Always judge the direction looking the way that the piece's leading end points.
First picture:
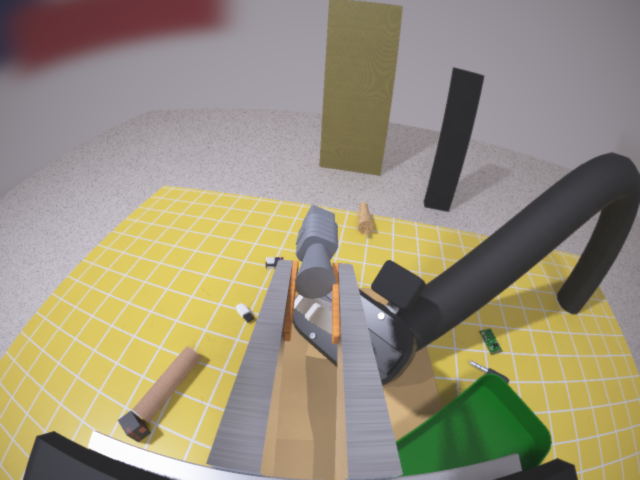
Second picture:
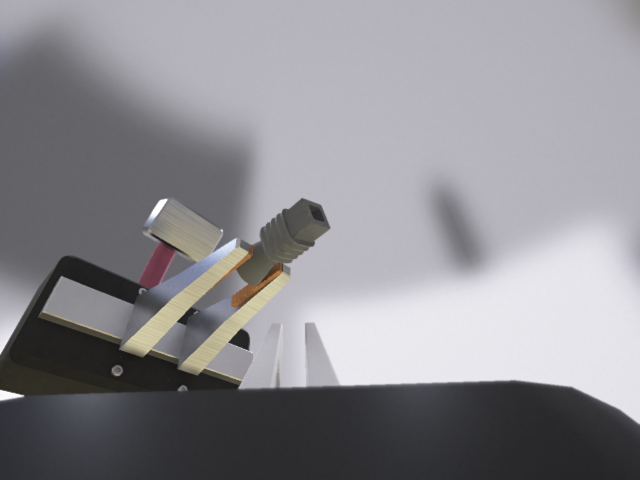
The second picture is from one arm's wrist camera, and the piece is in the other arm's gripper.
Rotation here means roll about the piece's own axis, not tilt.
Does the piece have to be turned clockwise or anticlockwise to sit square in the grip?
anticlockwise
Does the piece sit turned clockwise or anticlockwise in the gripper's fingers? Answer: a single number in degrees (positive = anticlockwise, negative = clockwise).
-23
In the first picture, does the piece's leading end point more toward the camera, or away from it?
away
